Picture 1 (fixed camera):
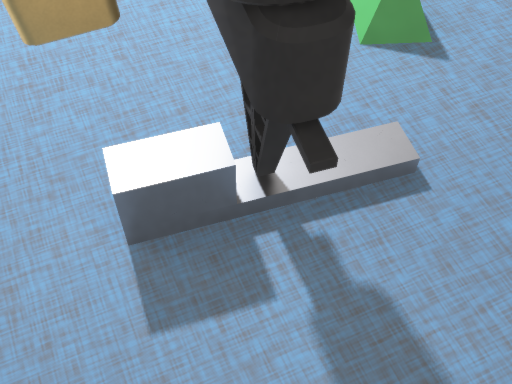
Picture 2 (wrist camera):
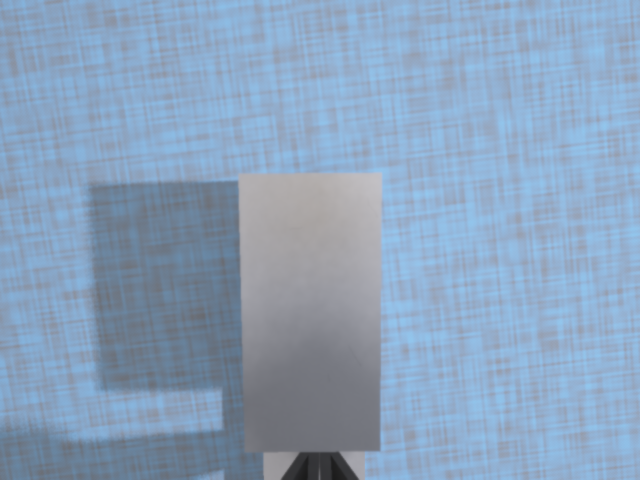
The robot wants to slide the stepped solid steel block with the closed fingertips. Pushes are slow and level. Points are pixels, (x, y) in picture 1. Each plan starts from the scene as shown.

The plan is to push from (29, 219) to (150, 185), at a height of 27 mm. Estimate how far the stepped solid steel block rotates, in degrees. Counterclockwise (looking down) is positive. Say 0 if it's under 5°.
0

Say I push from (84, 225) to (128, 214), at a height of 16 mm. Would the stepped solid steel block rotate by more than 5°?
No.

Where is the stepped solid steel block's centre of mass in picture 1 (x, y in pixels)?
(225, 178)
